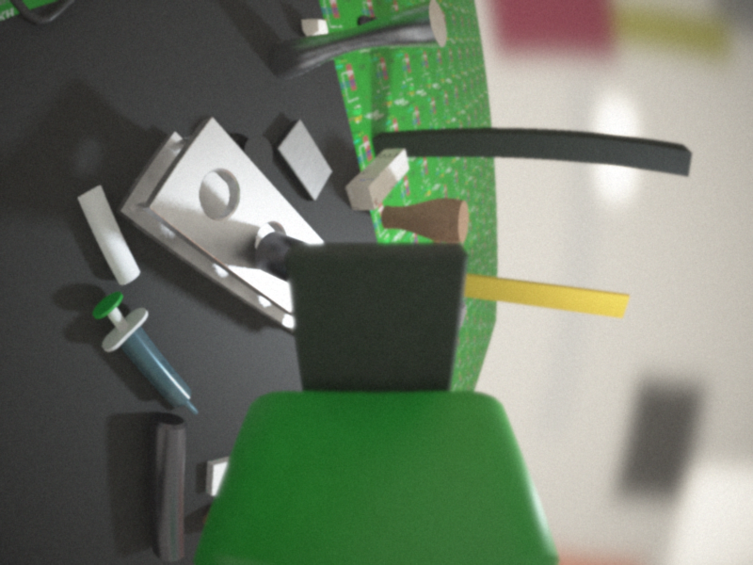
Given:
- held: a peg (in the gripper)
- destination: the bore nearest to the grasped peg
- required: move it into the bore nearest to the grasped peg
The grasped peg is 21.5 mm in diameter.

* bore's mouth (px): (272, 243)
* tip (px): (268, 250)
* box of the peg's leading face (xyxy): [255, 233, 280, 267]
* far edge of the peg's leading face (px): (279, 251)
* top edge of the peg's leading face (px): (272, 233)
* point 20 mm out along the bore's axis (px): (301, 245)
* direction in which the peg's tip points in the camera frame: [-0.85, -0.33, 0.40]
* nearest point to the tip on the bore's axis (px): (275, 243)
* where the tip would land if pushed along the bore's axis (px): (265, 250)
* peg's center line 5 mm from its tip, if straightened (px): (275, 251)
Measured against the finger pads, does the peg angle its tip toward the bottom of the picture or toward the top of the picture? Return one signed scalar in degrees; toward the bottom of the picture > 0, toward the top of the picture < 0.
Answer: -8
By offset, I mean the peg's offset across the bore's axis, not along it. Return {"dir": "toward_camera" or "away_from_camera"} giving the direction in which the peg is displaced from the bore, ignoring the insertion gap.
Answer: {"dir": "toward_camera"}
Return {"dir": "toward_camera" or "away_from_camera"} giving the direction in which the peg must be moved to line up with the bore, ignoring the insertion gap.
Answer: {"dir": "away_from_camera"}
